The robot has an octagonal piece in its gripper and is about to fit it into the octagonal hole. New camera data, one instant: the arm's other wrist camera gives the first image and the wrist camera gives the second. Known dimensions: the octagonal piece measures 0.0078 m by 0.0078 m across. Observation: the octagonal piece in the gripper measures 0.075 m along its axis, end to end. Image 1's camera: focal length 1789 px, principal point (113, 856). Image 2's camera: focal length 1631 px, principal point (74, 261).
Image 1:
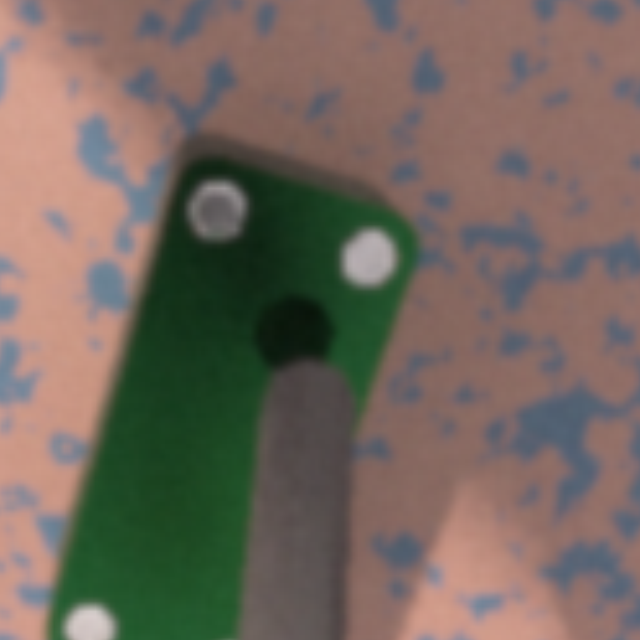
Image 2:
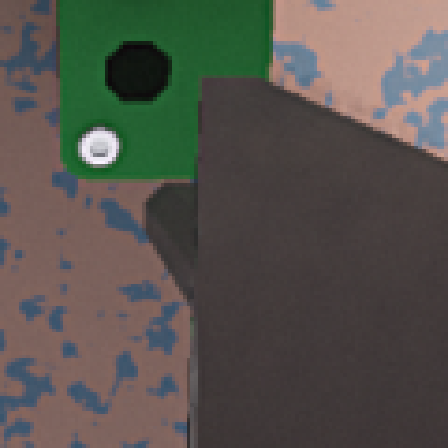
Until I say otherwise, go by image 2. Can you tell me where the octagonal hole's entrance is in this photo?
(137, 72)
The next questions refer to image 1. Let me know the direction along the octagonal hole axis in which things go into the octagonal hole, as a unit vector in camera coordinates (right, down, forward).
[0.02, -0.44, 0.90]
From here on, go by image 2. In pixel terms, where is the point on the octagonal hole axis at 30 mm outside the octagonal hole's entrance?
(151, 160)
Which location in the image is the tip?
(178, 216)
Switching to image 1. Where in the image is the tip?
(309, 401)
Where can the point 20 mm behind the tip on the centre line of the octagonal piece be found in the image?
(300, 530)
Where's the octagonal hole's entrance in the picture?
(294, 336)
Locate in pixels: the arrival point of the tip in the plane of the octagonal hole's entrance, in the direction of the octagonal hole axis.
(279, 318)
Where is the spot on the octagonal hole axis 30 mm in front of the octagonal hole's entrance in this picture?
(315, 392)
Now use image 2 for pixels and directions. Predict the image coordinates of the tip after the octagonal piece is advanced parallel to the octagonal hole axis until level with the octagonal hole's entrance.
(153, 81)
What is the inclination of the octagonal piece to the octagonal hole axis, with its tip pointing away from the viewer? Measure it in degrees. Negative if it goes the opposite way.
+20
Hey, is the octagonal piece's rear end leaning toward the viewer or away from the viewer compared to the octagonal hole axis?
Toward
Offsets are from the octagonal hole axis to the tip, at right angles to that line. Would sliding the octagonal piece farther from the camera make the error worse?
Yes
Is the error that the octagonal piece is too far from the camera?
Yes
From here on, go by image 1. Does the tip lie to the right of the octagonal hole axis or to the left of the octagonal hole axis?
Left
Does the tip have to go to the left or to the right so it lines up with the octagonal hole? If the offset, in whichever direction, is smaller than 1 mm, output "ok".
Right
